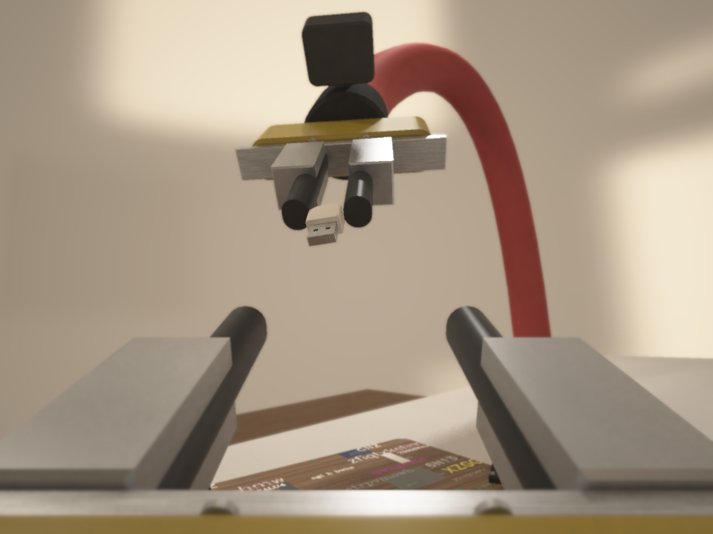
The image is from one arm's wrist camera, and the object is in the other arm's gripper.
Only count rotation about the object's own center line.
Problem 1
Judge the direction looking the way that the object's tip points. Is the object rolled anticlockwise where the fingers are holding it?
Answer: No

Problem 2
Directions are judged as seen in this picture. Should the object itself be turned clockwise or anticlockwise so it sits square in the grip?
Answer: Clockwise

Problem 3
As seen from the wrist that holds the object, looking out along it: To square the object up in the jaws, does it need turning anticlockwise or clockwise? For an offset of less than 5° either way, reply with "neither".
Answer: Anticlockwise
